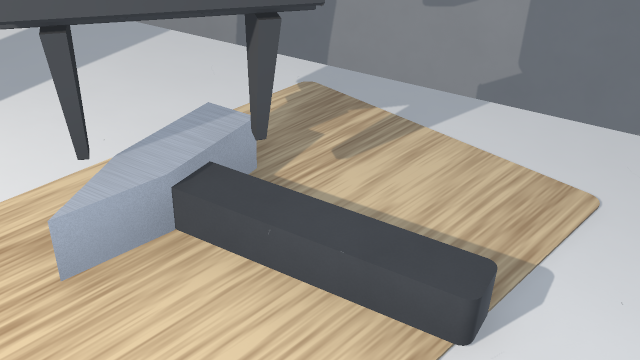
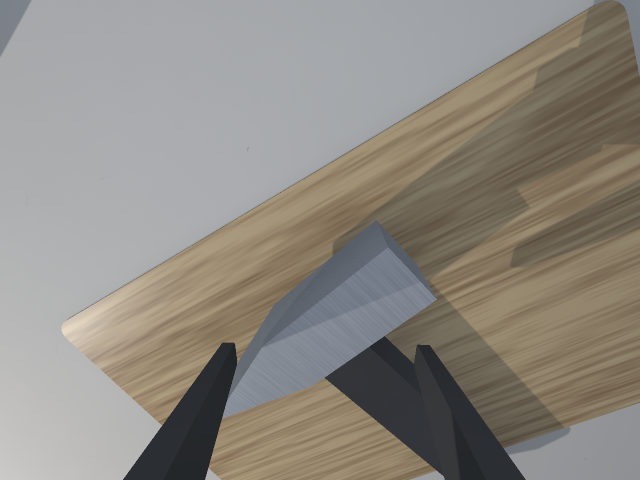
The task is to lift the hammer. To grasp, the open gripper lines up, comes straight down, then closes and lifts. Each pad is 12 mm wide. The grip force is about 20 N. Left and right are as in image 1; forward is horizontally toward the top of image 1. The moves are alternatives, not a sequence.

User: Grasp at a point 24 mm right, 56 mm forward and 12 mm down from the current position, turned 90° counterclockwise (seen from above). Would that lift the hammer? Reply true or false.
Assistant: false

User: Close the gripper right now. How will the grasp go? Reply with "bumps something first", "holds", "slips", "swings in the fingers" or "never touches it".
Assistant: never touches it

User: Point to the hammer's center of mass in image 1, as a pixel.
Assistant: (182, 179)

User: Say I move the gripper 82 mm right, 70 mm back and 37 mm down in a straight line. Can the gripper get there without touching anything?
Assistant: No

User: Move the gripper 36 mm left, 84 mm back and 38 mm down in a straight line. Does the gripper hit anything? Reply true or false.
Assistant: true

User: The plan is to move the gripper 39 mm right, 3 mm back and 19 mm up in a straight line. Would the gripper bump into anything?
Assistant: No
